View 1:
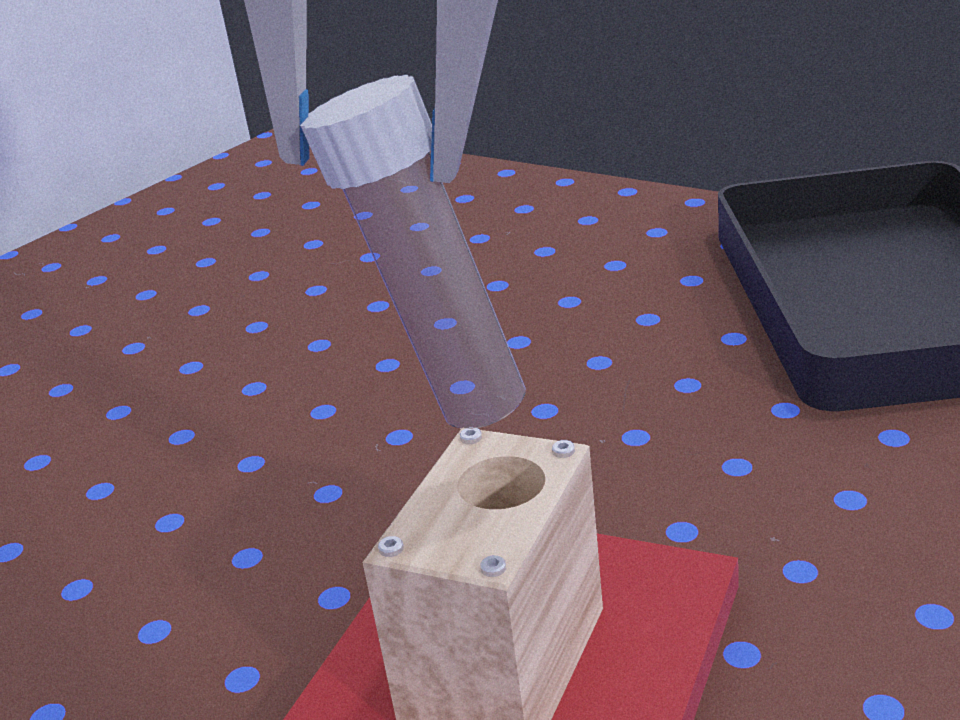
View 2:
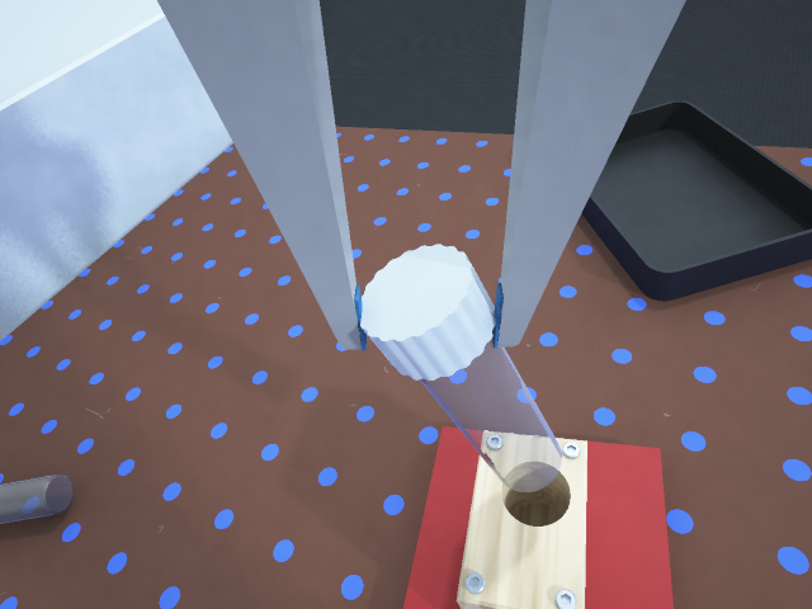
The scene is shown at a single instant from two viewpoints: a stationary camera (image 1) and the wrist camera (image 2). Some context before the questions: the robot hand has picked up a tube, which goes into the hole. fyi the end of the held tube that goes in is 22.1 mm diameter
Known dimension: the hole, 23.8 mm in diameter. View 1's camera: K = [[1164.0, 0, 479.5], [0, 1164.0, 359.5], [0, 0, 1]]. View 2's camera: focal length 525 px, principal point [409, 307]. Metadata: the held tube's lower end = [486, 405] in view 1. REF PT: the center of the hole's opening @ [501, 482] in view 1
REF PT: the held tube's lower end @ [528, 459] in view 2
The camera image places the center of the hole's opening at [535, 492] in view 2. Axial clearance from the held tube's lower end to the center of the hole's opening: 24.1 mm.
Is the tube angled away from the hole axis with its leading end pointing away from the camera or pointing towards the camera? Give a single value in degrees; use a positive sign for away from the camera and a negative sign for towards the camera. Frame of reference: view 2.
1
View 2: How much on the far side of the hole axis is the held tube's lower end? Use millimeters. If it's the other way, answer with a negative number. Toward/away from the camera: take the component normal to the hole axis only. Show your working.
View 2: leading end at [528, 459], hole at [535, 492]
View 1: leading end at [486, 405], hole at [501, 482]
Let g be the gap along the axis, d the offset away from view 2's camera, and s the offset to the right in view 2
s ≈ -1.3 mm
In view 2 it looks 9.9 mm out along the axis: 0.41 g + 0.91 d + 0.01 s = 9.9
In view 1 it looks 19.7 mm out along the axis: 0.81 g + 0.56 d - 0.17 s = 19.7
Solving: g = 24.0 mm, d = 0.1 mm
=> 0.1
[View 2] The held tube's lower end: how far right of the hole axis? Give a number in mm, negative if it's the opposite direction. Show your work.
Leading end at [528, 459], hole at [535, 492]
Gap along the axis ≈ 24.1 mm
Pushed straight in, it lands at [531, 492]
Its miss has a component of 3.7 px left
Scale that way ≈ 2.9 px/mm
Offset = 3.7 / 2.9 = 1.3 mm
=> -1.3
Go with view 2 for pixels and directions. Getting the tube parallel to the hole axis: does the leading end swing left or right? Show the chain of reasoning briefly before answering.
Leading end at [528, 459]
50 mm back along its center line: [470, 375]
If it were straight, that would be at [517, 365]
The difference has a component of 47.3 px left
At about 3.94 px/mm, that's 47.3 / 3.94 = 12.0 mm
Its upper end leans asin(12.0 / 50) = 14° that way, so its leading end points right
=> left
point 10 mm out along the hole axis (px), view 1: [497, 451]
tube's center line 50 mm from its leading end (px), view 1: [413, 235]
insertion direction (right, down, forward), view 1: [0.12, 0.86, 0.50]
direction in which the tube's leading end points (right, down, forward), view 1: [0.35, 0.83, 0.44]
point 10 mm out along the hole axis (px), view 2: [534, 479]
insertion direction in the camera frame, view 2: [0.21, 0.68, 0.70]
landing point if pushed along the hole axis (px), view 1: [496, 481]
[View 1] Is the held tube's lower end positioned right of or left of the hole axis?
left
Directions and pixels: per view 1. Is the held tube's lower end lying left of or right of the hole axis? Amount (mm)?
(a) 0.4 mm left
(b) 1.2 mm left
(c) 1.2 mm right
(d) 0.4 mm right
b
